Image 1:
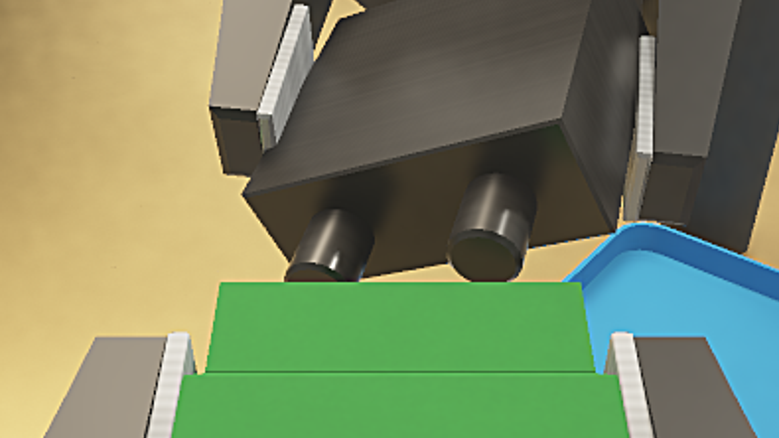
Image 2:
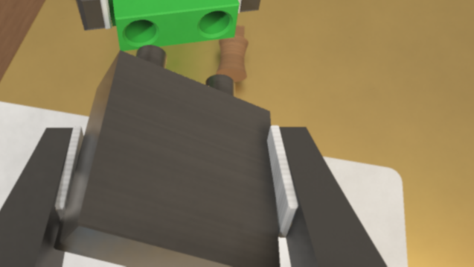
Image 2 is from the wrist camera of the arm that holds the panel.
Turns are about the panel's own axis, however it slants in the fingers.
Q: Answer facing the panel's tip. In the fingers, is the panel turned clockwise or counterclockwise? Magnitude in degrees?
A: Counterclockwise, 27°

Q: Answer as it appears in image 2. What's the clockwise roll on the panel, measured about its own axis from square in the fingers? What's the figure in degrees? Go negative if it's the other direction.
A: 27

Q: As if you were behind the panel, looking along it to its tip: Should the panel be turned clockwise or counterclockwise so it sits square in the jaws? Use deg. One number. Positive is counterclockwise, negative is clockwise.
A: 27

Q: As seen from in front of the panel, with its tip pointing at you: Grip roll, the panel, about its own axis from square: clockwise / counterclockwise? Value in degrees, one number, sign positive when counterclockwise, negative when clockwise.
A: 27
